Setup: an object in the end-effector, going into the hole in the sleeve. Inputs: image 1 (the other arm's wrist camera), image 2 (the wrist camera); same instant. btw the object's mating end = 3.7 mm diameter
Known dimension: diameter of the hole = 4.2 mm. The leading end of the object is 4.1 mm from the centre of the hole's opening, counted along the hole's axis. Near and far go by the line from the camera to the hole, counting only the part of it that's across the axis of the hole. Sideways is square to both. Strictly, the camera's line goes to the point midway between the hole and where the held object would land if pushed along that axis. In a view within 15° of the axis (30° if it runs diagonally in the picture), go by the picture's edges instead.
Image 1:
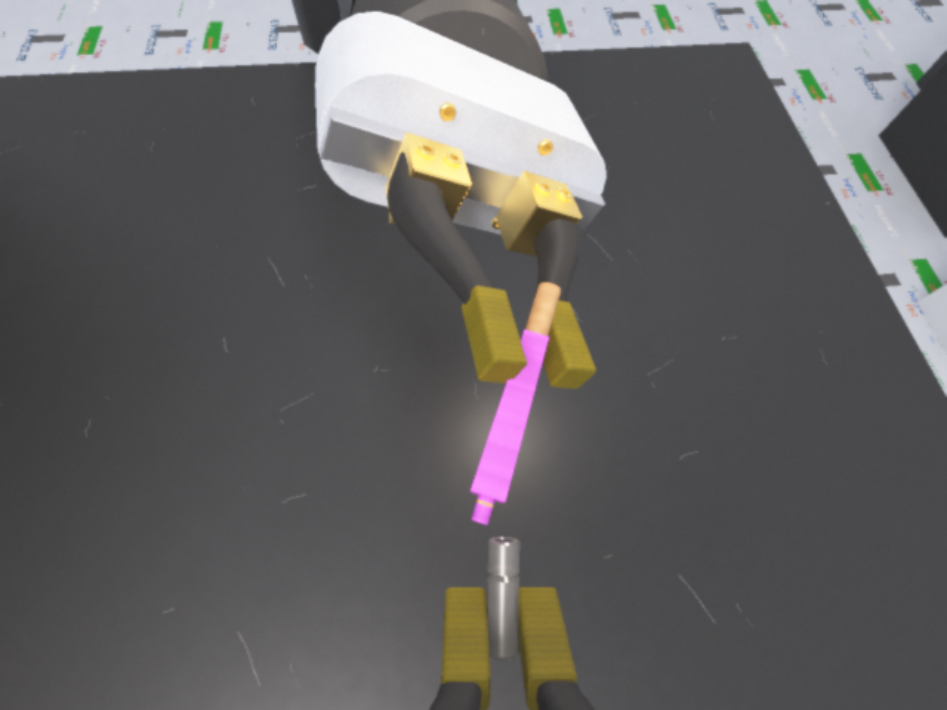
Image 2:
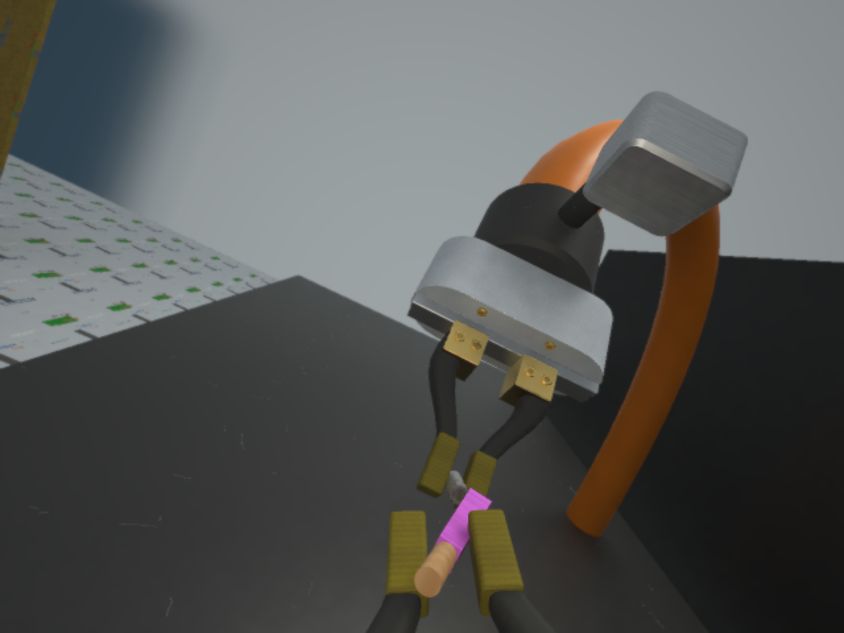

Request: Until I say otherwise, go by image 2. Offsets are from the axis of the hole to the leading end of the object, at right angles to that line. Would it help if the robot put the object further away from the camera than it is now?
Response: No
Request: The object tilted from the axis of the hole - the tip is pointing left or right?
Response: right
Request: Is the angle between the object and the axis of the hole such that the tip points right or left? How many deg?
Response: right, 17°
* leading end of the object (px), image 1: (479, 522)
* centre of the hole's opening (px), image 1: (504, 540)
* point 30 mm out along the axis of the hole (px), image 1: (505, 405)
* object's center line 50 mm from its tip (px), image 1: (539, 321)
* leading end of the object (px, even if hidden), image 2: (478, 500)
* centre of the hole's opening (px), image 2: (459, 495)
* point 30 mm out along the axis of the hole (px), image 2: (471, 525)
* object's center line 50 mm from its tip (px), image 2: (439, 562)
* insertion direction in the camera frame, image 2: [-0.03, 0.13, 0.99]
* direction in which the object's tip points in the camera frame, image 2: [0.30, 0.12, 0.95]
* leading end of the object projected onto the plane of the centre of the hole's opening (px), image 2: (476, 497)
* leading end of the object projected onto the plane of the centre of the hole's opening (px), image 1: (479, 541)
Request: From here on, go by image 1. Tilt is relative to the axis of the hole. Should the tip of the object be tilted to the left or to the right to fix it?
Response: The tip should be tilted to the right.
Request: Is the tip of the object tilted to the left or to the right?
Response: The tip is tilted to the left.
